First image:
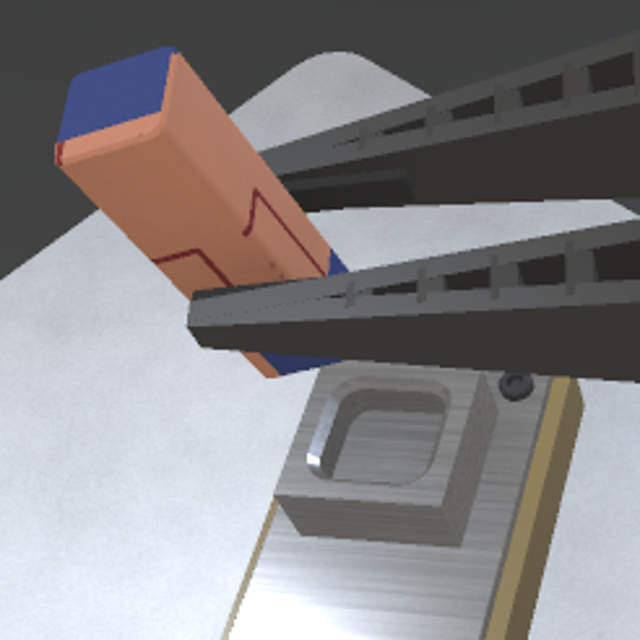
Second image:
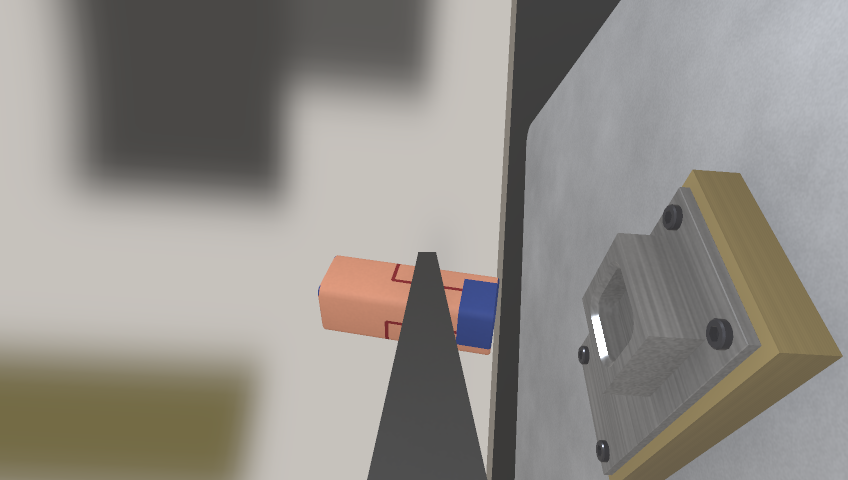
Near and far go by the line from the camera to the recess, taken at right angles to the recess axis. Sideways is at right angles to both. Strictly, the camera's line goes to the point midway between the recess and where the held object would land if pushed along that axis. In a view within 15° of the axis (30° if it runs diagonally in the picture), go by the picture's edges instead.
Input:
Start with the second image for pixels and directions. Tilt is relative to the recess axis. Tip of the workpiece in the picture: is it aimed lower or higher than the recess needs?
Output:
lower
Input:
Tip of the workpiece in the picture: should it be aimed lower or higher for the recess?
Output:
higher
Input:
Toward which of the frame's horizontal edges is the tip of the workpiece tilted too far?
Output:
Toward the bottom edge
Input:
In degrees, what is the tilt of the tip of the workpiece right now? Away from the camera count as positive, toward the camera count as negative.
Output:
-9.7°
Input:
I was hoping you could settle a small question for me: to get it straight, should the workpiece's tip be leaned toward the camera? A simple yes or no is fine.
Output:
No
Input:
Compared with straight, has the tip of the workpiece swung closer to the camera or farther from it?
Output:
closer
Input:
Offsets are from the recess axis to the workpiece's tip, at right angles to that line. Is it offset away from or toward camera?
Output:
Away
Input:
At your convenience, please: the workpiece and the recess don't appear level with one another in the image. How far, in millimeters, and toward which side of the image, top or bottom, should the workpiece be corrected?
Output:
Toward the top, 2.3 mm
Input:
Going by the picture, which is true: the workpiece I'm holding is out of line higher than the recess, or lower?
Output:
lower
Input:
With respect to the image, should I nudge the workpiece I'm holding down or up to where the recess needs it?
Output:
up
